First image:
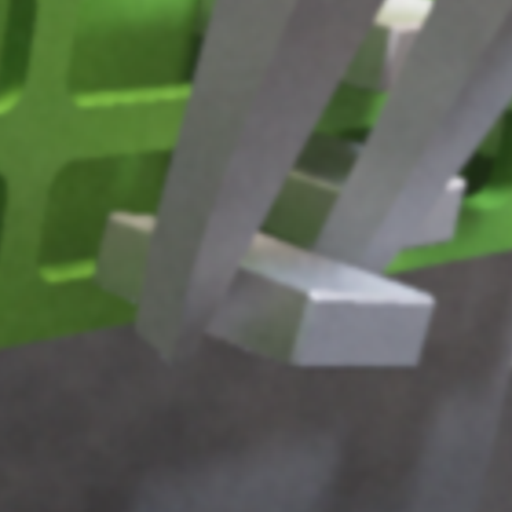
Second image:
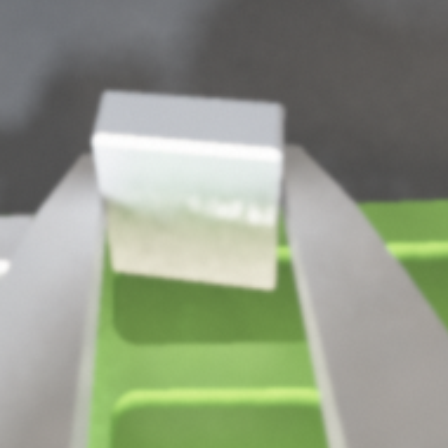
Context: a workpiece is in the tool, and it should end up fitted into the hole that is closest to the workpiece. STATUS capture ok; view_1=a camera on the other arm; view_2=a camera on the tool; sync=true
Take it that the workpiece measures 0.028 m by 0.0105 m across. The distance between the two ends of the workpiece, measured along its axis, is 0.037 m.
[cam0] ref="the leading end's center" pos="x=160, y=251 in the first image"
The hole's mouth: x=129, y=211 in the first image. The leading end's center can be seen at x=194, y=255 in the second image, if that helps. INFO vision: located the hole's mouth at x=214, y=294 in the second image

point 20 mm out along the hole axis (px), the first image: x=236, y=256
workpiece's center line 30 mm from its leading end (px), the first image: x=327, y=317
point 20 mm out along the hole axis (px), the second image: x=210, y=225
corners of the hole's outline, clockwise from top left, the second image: x=114, y=252, x=309, y=246, x=326, y=341, x=112, y=345
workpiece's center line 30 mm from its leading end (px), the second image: x=189, y=147
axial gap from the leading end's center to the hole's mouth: 4.7 mm
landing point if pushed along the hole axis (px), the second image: x=196, y=270
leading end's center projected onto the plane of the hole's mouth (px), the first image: x=136, y=241

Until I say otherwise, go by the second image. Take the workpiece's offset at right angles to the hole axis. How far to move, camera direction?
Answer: 4.8 mm toward the camera.

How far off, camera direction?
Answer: 4.8 mm too far from the camera.

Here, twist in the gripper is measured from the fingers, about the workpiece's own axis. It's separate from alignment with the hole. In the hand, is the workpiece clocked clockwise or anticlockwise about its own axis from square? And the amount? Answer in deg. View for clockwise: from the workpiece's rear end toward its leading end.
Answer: clockwise, 9°

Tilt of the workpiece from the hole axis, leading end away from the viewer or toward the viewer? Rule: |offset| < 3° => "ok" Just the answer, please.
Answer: ok

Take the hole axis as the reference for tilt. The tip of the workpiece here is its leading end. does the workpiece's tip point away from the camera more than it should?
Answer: yes

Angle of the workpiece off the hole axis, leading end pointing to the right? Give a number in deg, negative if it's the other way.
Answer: -1

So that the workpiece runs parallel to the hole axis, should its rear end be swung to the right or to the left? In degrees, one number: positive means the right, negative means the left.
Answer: -1

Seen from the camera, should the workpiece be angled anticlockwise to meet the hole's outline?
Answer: Yes

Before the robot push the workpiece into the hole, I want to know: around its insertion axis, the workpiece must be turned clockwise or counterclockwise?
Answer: Counterclockwise
